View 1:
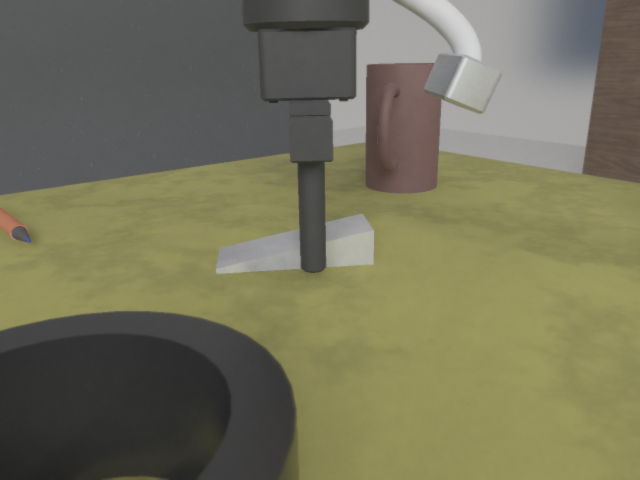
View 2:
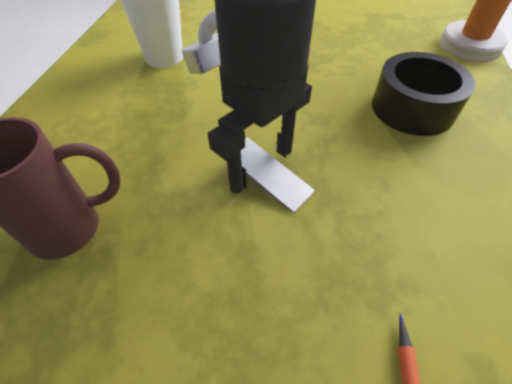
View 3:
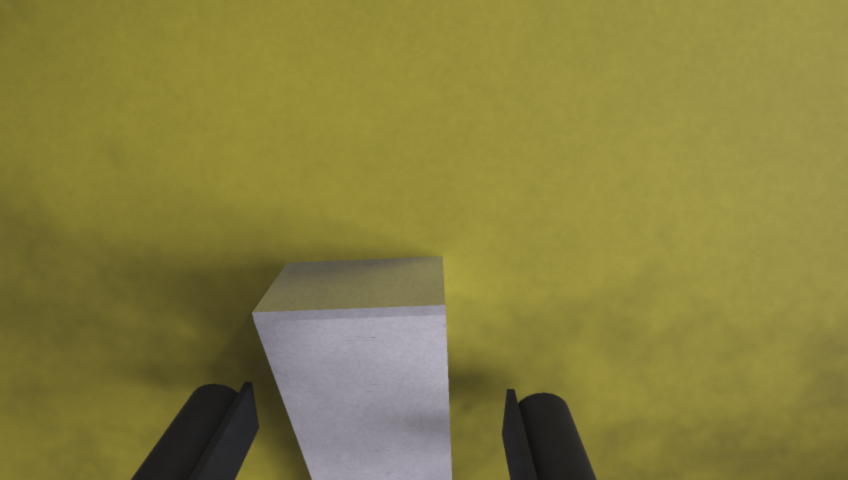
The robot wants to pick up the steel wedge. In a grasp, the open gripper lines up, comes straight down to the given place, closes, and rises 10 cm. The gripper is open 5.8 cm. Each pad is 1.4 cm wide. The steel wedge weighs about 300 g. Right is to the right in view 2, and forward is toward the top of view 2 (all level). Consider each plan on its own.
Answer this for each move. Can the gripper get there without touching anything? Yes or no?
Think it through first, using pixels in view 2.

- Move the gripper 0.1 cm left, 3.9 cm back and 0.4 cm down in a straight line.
Path of the gripper's tip: (262, 169) to (261, 202)
Height above the table: 0.8 cm to 0.3 cm
After 1.6 cm, a finger hits the steel wedge at (285, 170).
Answer: No

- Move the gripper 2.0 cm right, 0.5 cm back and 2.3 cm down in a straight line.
Path of the gripper's tip: (262, 169) to (280, 187)
Height above the table: 0.8 cm to -1.6 cm
After 1.1 cm, a finger hits the table at (283, 158).
Answer: No

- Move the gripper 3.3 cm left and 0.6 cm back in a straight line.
Path of the gripper's tip: (262, 169) to (231, 173)
Height above the table: 0.8 cm to 0.8 cm
After 1.6 cm, a finger hits the steel wedge at (270, 160).
Answer: No
